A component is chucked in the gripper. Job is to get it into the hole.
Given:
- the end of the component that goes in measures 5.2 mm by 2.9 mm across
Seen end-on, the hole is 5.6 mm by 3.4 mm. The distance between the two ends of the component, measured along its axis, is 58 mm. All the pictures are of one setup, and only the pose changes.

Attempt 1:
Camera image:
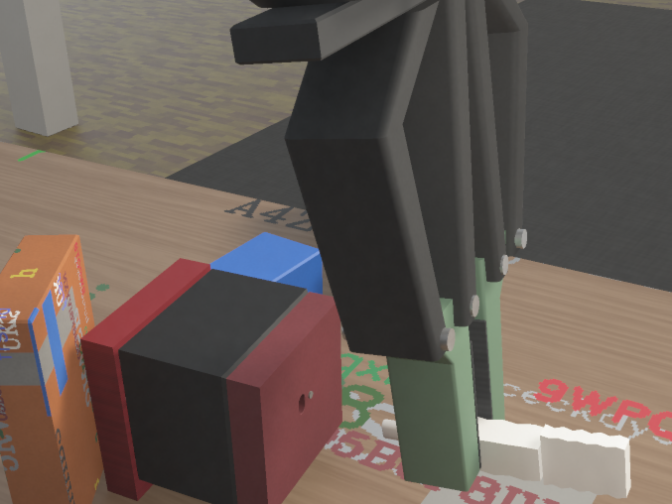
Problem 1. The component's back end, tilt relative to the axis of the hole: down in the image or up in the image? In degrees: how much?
5° up
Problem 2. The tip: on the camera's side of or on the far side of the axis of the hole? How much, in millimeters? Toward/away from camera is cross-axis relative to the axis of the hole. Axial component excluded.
2 mm to the far side
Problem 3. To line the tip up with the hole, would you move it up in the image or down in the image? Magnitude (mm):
0 mm

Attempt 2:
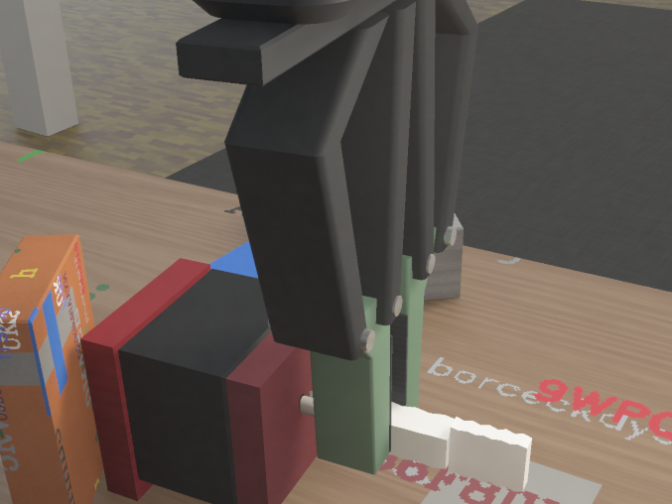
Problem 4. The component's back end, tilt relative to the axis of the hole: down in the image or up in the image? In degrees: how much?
0°
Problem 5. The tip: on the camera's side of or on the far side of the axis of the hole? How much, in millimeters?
0 mm
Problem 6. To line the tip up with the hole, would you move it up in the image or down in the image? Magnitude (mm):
0 mm

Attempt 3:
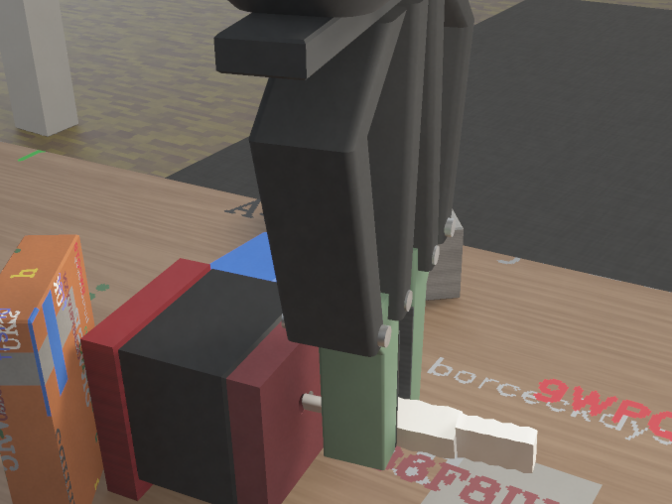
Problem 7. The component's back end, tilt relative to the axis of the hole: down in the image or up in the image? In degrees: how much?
2° up
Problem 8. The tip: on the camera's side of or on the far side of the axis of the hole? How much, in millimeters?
1 mm to the camera's side
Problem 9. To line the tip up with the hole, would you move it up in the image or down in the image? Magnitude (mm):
1 mm down

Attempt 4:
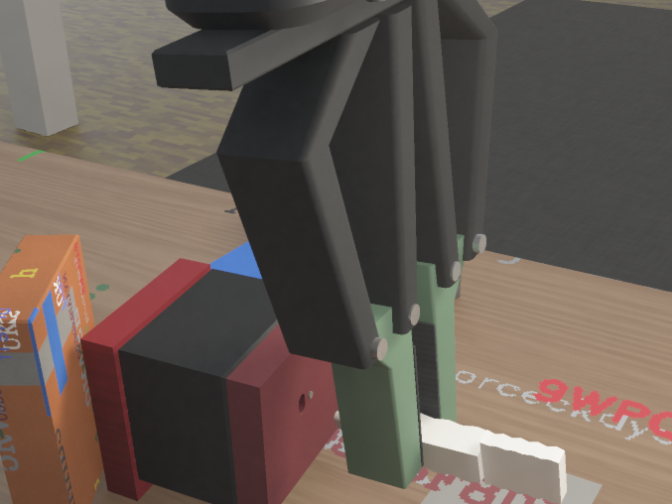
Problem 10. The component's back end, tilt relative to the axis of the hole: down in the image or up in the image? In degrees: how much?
1° up
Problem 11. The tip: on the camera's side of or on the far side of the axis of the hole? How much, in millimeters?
3 mm to the far side
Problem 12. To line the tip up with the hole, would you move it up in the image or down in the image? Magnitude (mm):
1 mm up

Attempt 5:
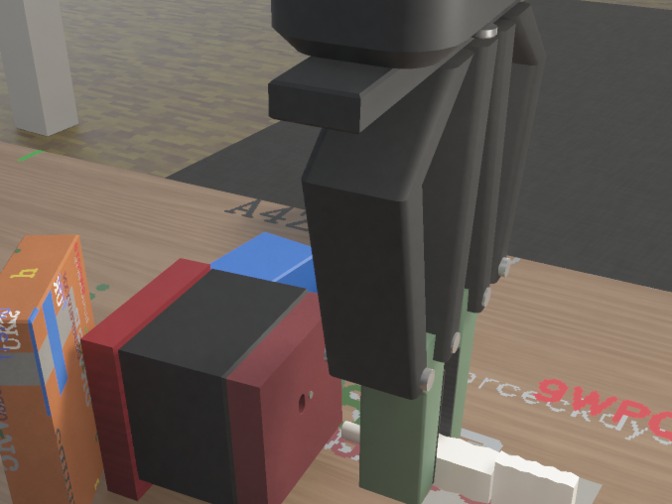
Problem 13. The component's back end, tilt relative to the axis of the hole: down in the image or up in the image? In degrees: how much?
2° down
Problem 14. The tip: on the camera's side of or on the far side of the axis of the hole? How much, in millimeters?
3 mm to the far side
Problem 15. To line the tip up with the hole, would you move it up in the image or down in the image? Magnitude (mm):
3 mm up

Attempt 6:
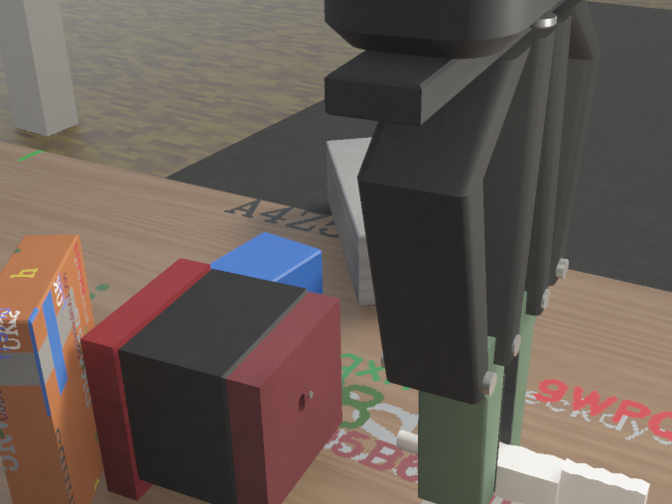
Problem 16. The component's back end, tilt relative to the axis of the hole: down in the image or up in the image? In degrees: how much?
1° down
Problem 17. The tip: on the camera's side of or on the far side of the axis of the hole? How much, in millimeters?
2 mm to the far side
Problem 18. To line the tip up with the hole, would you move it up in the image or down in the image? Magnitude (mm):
2 mm up

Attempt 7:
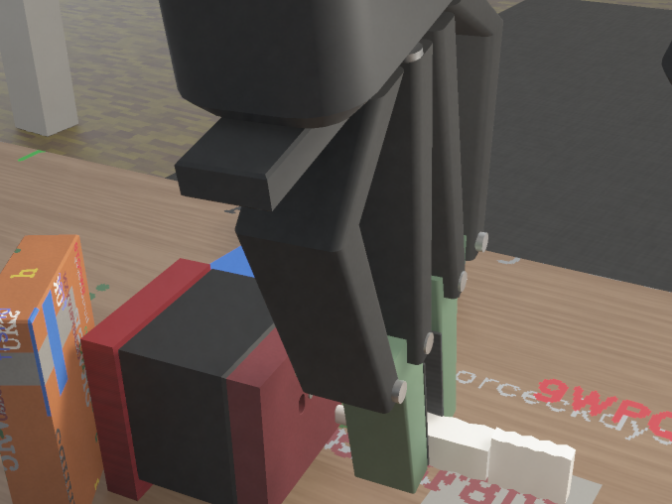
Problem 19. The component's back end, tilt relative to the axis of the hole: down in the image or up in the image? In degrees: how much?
0°
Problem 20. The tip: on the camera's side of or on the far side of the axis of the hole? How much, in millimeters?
0 mm
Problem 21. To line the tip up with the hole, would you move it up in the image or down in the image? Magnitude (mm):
0 mm

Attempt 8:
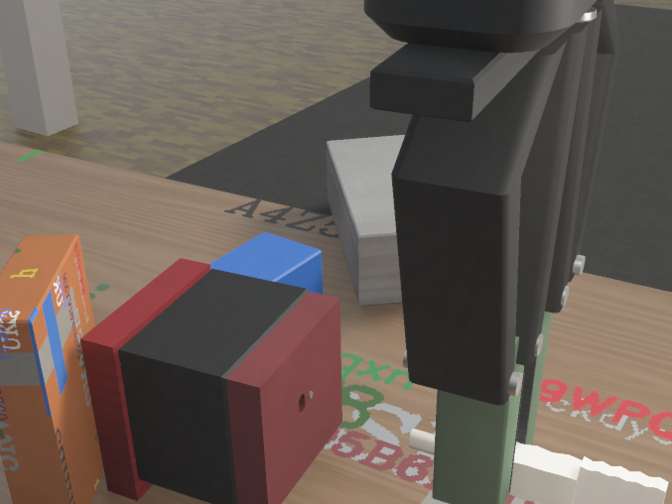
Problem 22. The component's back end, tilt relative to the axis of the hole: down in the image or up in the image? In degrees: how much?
1° down
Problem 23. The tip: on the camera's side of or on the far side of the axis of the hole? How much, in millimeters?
0 mm
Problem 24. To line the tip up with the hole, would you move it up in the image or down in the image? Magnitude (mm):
1 mm up
